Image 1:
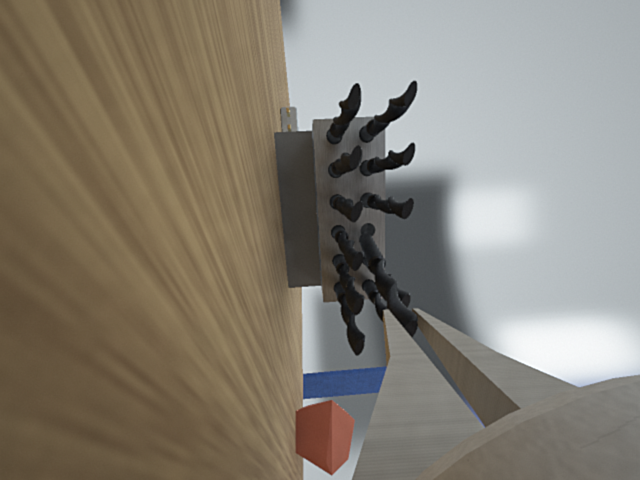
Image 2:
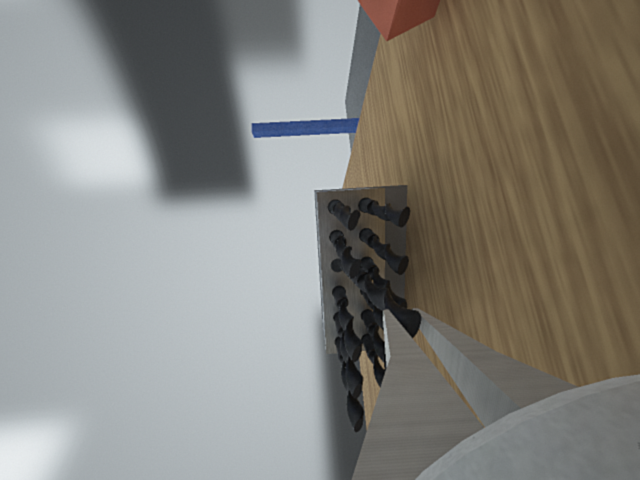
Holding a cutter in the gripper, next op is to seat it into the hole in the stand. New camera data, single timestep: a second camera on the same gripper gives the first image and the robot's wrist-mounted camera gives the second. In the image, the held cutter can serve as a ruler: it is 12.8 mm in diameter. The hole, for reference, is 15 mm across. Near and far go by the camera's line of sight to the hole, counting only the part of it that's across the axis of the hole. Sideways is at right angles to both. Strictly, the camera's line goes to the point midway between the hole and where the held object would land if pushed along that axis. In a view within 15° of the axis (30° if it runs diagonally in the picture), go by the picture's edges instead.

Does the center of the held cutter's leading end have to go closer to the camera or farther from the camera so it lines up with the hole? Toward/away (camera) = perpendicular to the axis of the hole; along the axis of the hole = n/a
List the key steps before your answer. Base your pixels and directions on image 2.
Image 2: leading end at (345, 264), hole at (337, 265)
Image 1: leading end at (365, 239), hole at (368, 230)
Let g be the gap along the axis, d the offset away from image 2's camera, and s the offset to the right in image 2
s ≈ 7.6 mm
In image 2 it looks 1.6 mm out along the axis: 0.35 g + 0.94 d - 0.04 s = 1.6
In image 1 it looks 3.2 mm out along the axis: 0.31 g - 0.81 d - 0.5 s = 3.2
Solving: g = 14.1 mm, d = -3.2 mm
Final answer: Farther
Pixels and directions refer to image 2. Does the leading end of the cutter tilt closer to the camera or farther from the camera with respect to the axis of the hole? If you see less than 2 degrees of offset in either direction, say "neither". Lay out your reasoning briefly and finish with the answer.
Leading end at (345, 264)
50 mm back along its center line: (361, 278)
If it were straight, that would be at (356, 285)
The difference has a component of 4.2 px closer to the camera
At about 1.23 px/mm, that's 4.2 / 1.23 = 3.4 mm
Its tail end leans asin(3.4 / 50) = 4° that way, so its leading end points farther from the camera
Final answer: Farther
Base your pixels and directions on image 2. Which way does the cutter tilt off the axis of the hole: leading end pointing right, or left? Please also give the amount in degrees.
7 degrees left
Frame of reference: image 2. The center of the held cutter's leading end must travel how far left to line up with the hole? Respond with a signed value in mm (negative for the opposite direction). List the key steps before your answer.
Leading end at (345, 264), hole at (337, 265)
Gap along the axis ≈ 14.3 mm
Pushed straight in, it lands at (343, 259)
Its miss has a component of 7.4 px right
Scale that way ≈ 0.98 px/mm
Offset = 7.4 / 0.98 = 7.6 mm
Final answer: 7.6
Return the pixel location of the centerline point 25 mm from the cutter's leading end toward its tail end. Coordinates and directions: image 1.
(370, 248)
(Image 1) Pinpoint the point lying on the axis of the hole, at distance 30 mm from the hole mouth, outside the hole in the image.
(376, 236)
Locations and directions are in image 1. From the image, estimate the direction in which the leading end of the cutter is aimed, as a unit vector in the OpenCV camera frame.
[0.03, -0.33, 0.94]
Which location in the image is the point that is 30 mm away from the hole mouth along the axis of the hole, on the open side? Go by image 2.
(341, 276)
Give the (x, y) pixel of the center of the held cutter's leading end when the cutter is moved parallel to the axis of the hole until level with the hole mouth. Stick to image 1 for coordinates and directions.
(362, 236)
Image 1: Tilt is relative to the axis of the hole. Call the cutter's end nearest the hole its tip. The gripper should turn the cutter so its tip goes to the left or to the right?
So the tip goes to the left.
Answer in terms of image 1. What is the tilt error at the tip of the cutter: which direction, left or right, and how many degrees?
Right, 5°
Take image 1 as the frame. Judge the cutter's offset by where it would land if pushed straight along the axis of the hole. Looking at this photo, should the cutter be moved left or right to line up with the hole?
It should be moved right.
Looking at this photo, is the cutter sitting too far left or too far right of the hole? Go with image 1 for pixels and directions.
It's sitting too far left.
